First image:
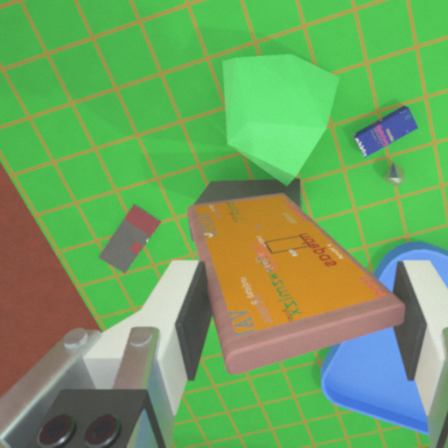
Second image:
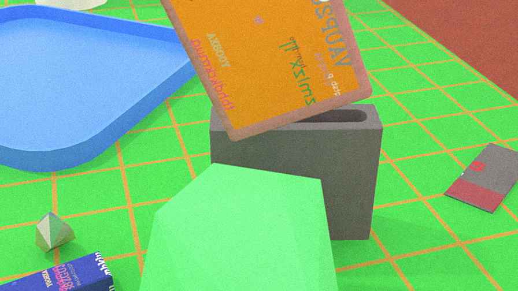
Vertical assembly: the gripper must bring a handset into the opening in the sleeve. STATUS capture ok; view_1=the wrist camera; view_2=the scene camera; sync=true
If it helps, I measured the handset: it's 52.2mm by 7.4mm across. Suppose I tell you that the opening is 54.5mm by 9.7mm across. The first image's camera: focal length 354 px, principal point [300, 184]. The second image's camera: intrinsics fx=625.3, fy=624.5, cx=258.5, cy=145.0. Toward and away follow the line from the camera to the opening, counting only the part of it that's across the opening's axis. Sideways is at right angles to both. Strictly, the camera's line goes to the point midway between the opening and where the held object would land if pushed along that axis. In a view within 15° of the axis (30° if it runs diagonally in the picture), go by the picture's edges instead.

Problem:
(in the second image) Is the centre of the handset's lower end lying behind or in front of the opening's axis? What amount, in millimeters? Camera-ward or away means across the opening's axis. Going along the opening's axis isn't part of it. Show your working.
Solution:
The second image: tip at [300, 115], opening at [294, 116]
The first image: tip at [239, 204], opening at [245, 225]
Let g be the gap along the axis, d the offset away from the second image's camera, and s the offset to the right in the second image
s ≈ 1.9 mm
In the second image it looks 0.3 mm out along the axis: 0.87 g + 0.5 d = 0.3
In the first image it looks -9.1 mm out along the axis: 0.45 g + 0.86 d + 0.25 s = -9.1
Solving: g = 9.6 mm, d = -16.2 mm
So: 16.2 mm in front
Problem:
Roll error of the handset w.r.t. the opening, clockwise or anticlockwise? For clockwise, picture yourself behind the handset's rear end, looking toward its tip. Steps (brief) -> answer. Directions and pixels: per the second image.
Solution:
Across its tip, its midline runs from [233, 138] to [370, 92]
Matched to the opening, that would run from [233, 139] to [370, 90]
So it's rolled about 2° clockwise
So: clockwise
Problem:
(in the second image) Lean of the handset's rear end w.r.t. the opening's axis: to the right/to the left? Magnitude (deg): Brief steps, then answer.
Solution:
Tip at [300, 115]
30 mm back along its center line: [268, 41]
If it were straight, that would be at [303, 34]
The difference has a component of 34.5 px to the left
At about 3.12 px/mm, that's 34.5 / 3.12 = 11.1 mm
Its rear end leans asin(11.1 / 30) = 22° that way, so its tip points to the right
So: 22° left
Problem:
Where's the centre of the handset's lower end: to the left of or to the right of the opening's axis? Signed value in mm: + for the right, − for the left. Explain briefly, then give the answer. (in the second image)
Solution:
Tip at [300, 115], opening at [294, 116]
Gap along the axis ≈ 9.6 mm
Pushed straight in, it lands at [299, 139]
Its miss has a component of 5.3 px to the right
Scale that way ≈ 2.74 px/mm
Offset = 5.3 / 2.74 = 1.9 mm
So: 1.9
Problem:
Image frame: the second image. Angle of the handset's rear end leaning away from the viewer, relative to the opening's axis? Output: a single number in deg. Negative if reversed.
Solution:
-3
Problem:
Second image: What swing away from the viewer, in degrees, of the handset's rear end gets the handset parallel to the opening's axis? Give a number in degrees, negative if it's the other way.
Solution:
3
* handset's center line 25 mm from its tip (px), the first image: [250, 222]
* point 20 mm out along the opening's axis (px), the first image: [239, 242]
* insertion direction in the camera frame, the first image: [0.00, -0.33, 0.95]
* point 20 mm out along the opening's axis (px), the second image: [296, 67]
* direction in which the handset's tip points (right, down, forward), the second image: [0.37, 0.77, 0.52]
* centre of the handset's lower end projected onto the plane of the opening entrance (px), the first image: [241, 198]
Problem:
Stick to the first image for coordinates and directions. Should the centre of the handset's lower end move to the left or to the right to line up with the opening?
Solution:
right
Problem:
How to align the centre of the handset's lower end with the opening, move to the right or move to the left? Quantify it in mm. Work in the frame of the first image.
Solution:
7.0 mm right
